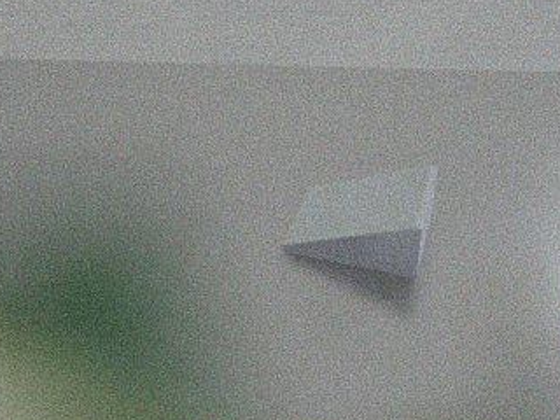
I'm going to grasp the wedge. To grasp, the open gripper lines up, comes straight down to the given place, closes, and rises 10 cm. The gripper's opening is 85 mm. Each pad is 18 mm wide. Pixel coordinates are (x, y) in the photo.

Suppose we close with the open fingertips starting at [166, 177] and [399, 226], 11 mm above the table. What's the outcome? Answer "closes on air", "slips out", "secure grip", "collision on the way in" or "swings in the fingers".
collision on the way in
